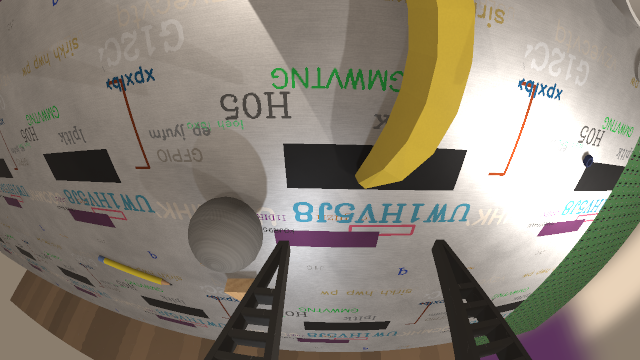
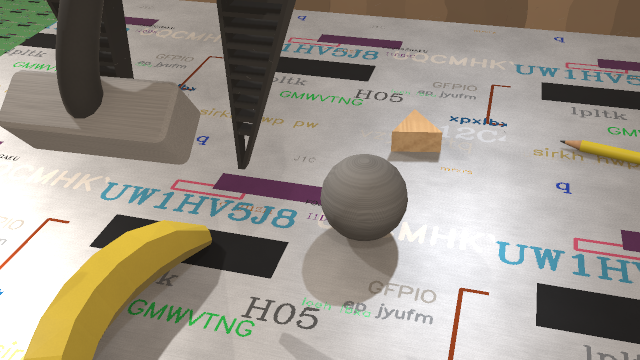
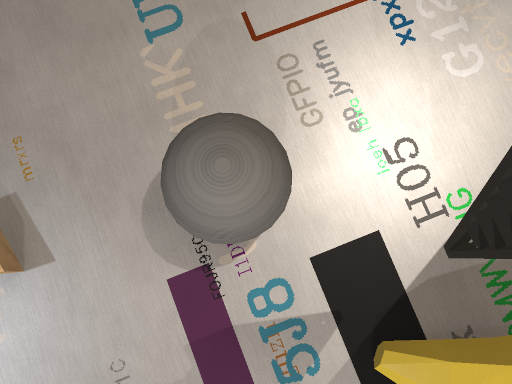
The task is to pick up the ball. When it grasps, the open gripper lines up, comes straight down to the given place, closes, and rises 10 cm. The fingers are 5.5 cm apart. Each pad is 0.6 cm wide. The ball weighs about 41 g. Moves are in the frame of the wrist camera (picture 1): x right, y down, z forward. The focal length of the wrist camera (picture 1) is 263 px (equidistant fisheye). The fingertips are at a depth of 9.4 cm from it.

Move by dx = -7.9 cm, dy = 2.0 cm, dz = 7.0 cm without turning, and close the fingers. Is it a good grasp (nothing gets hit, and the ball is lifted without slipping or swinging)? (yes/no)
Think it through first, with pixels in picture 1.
Open fingertips: [190, 243] and [264, 250]
Their height above the table: 3.1 cm
Way in: clear.
The fingers overlap it by 2.0 cm from their tips.
Width at the pads: 4.8 cm
Once gripped, the pads press on it about 15° from head-on.
Weight: about 41 g
Center of mass: [225, 234], 0.6 cm horizontally from the middle of where it's gripped
The pads can hold that.
Answer: yes
